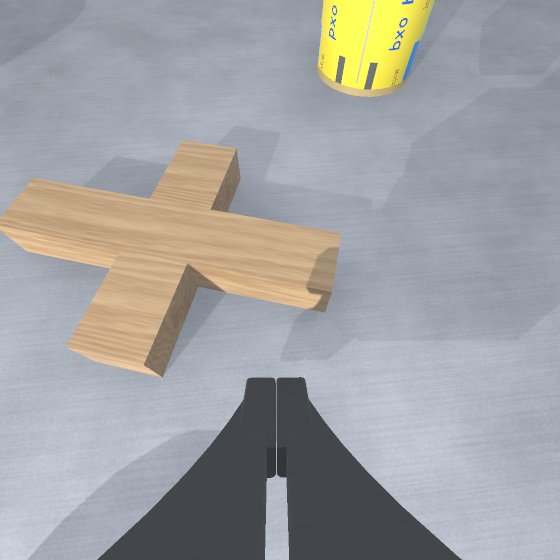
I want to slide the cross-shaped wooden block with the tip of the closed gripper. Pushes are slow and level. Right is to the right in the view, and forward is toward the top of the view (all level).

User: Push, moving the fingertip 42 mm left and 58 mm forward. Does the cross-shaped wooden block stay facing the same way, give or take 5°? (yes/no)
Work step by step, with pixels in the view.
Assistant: The push goes from (276, 389) to (180, 249).
In the view, it goes mostly up.
The center of mass is at (174, 242). Projected to the push's height, it's at (172, 238).
The push's line passes through the center of mass.
Pushing up, through the center of mass, slides it with almost no turn.
Answer: yes
